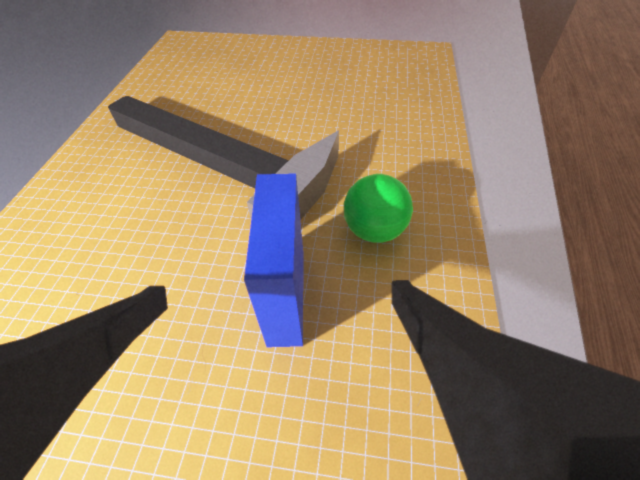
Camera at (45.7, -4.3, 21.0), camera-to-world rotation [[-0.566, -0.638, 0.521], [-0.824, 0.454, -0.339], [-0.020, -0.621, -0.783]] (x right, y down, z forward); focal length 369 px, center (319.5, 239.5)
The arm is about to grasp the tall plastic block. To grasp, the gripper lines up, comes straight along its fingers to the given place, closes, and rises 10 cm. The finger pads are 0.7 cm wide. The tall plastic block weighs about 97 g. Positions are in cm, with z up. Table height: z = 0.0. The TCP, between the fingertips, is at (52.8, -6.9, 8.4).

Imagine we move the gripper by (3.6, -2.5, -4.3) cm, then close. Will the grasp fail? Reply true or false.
false
